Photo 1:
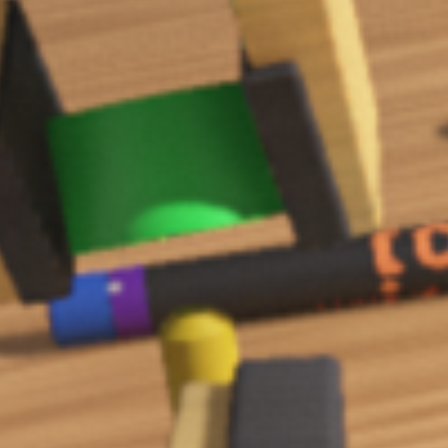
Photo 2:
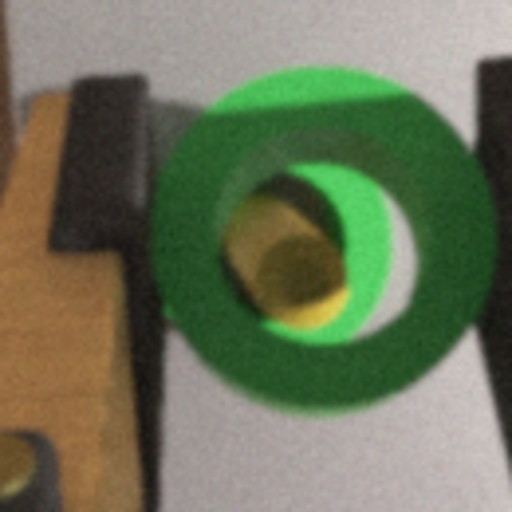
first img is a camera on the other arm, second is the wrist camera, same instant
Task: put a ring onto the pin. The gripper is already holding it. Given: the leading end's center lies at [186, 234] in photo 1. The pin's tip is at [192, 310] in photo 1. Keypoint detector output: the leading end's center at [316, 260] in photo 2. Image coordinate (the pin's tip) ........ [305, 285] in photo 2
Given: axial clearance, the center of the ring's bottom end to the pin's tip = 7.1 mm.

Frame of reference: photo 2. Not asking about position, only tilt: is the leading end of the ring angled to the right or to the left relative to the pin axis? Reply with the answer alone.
right
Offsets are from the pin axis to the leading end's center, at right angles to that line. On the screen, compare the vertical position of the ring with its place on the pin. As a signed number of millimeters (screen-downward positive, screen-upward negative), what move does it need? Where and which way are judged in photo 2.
+2.8 mm
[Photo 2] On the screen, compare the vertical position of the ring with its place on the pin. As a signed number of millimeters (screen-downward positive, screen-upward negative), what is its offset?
-2.8 mm
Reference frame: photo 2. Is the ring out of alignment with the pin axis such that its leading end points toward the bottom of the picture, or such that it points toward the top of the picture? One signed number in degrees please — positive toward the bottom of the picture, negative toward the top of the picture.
15
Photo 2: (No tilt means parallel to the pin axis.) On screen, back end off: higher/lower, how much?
Higher, 15°
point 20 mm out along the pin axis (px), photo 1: [159, 118]
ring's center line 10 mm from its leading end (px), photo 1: [166, 137]
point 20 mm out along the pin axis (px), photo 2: [341, 326]
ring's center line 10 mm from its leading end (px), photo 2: [320, 241]
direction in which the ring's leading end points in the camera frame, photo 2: [0.04, 0.22, 0.97]
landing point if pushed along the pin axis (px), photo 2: [305, 249]
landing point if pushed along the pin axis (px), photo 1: [197, 301]
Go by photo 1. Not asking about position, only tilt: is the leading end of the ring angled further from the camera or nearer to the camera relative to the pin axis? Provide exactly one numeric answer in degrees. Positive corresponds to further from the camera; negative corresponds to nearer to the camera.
-16
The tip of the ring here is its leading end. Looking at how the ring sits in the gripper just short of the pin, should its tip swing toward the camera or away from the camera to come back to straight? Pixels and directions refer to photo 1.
Its tip should swing 16° away from the camera.
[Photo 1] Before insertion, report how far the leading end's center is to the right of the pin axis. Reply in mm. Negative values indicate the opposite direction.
0.7
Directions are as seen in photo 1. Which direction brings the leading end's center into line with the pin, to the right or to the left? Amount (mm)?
0.7 mm left
